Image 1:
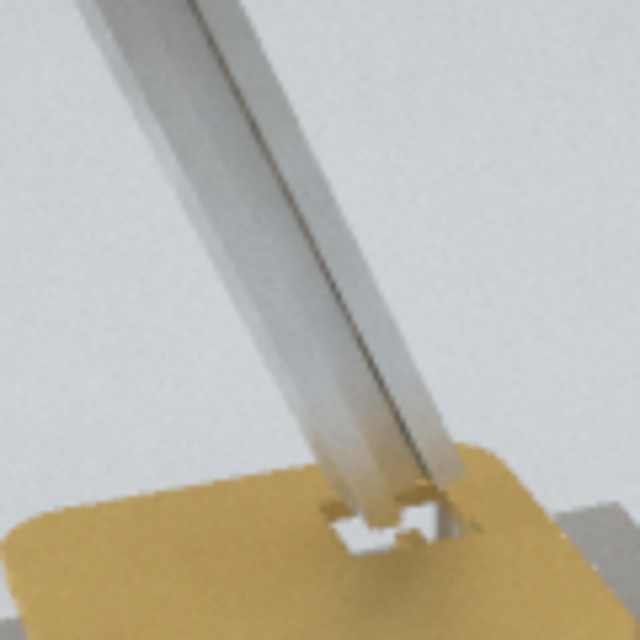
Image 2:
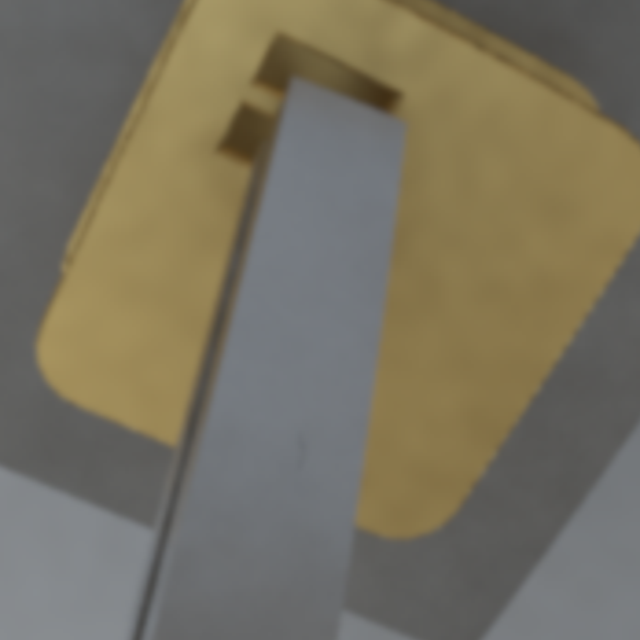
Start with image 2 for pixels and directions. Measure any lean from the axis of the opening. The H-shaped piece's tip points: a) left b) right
b
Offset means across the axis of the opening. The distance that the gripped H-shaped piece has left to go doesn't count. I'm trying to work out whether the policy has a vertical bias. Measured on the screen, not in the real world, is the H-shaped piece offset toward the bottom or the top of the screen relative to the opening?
Bottom
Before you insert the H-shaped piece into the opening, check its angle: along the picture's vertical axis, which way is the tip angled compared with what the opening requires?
Up
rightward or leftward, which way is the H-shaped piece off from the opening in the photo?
rightward
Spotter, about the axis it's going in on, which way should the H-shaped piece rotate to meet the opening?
Clockwise
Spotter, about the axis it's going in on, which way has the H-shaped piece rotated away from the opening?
Counterclockwise
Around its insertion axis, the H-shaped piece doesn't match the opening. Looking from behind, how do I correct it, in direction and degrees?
Clockwise by 5°
